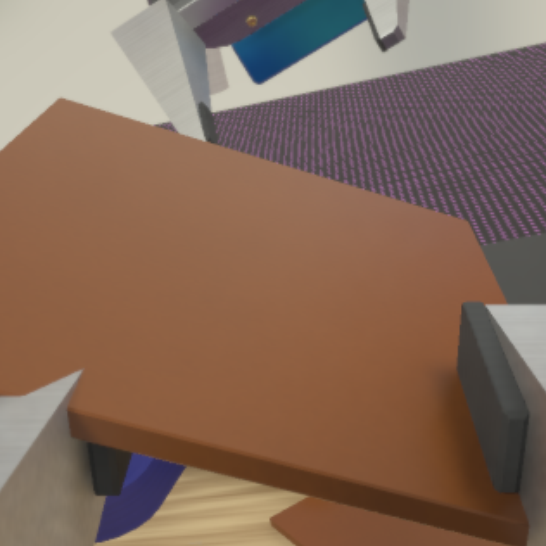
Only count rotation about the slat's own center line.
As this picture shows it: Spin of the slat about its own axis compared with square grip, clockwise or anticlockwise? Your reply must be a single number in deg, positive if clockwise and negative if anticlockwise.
17
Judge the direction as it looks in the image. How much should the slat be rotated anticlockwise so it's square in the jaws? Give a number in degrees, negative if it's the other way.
17
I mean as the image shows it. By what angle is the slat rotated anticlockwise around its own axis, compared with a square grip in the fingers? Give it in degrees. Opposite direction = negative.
-17
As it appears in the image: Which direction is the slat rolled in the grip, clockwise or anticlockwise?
Clockwise
